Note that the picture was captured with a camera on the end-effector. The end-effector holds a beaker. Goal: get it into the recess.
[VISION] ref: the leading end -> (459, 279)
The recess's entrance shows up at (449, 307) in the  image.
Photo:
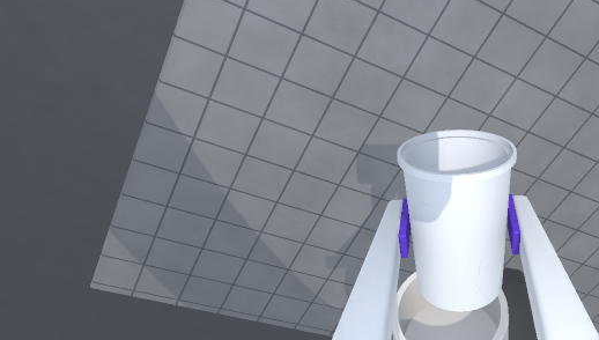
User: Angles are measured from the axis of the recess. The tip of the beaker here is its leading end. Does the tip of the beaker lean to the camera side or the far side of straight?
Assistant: It leans to the camera side, by 13°.
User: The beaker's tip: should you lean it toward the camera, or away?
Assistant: away
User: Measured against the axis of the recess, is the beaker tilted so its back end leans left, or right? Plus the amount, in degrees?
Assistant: 1° right
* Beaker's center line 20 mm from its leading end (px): (458, 223)
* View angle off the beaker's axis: 53°
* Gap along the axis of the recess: 13.1 mm
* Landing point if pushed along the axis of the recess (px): (461, 307)
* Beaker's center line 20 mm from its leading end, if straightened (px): (457, 233)
